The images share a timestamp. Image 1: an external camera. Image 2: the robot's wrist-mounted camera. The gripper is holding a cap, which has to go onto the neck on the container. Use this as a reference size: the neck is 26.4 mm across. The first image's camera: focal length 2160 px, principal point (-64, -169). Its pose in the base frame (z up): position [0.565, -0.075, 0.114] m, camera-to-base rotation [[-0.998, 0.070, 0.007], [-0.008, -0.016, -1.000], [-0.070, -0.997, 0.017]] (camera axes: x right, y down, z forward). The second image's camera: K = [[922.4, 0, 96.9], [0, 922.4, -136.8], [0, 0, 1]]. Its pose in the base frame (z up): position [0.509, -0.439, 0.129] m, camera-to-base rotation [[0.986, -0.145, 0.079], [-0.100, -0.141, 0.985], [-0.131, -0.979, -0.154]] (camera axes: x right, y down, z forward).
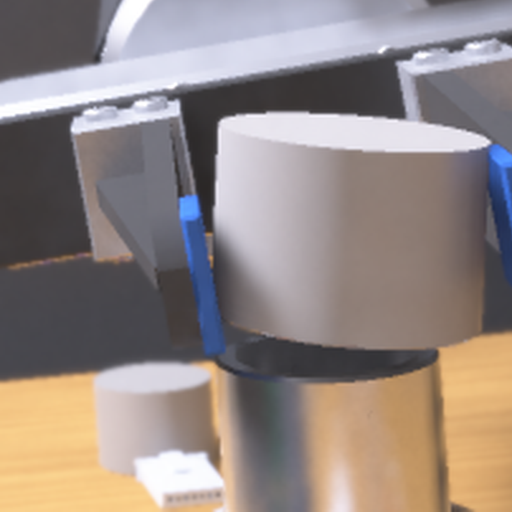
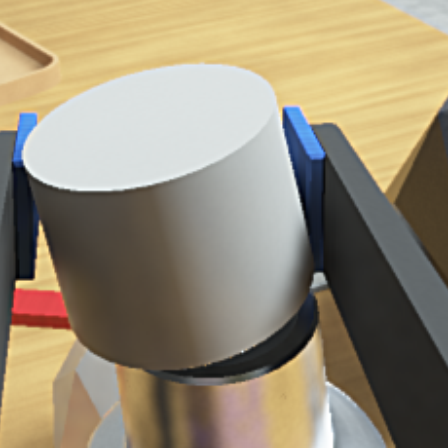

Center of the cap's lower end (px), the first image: (344, 318)
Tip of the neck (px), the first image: (325, 351)
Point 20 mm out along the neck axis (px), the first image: (313, 183)
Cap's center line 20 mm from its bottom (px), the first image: (352, 150)
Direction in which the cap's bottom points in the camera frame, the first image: [-0.05, 1.00, 0.00]
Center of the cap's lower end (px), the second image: (189, 281)
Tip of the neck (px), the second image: (212, 306)
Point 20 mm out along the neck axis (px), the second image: (193, 160)
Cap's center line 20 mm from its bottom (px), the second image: (151, 136)
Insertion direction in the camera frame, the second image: [0.13, 0.98, 0.15]
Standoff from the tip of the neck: 4 mm
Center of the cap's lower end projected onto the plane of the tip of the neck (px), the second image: (192, 308)
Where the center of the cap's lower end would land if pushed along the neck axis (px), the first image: (346, 350)
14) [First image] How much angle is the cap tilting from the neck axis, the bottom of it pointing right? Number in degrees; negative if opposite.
-7
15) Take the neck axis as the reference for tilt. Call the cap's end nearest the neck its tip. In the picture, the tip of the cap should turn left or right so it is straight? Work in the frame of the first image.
right
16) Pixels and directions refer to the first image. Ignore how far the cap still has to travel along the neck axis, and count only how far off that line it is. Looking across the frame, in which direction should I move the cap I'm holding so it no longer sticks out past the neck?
To the left.
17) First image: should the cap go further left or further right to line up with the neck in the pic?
further left
